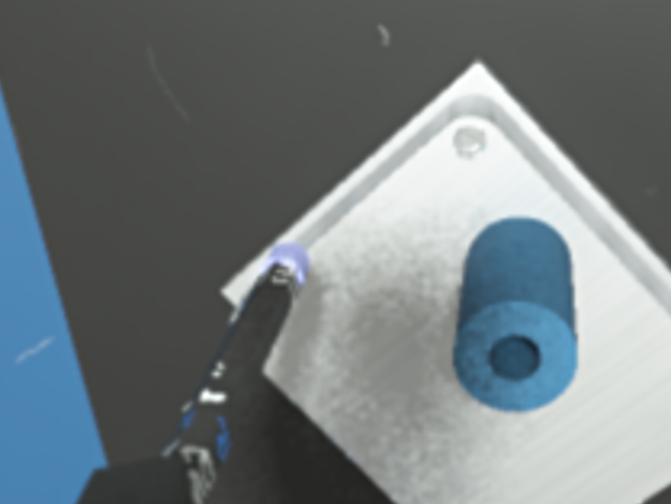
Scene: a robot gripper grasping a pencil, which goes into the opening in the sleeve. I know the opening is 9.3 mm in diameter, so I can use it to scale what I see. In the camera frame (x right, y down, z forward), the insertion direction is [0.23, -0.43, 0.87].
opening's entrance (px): [514, 358]
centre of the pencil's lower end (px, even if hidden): [290, 260]
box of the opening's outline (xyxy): [488, 334, 541, 381]
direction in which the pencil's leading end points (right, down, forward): [0.23, -0.41, 0.88]
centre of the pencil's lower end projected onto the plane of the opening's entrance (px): [300, 237]

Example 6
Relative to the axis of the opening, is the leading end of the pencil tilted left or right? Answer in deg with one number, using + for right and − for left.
0

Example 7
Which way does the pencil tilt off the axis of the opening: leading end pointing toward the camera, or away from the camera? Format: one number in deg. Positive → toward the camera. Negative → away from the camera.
-1

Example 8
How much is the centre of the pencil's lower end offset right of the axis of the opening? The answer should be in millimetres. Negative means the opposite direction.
-41.8

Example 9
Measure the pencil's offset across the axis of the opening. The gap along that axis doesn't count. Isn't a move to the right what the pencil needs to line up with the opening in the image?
Yes

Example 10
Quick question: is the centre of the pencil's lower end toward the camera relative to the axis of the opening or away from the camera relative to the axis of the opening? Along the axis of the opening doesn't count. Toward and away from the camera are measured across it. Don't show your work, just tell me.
toward
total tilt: 1°
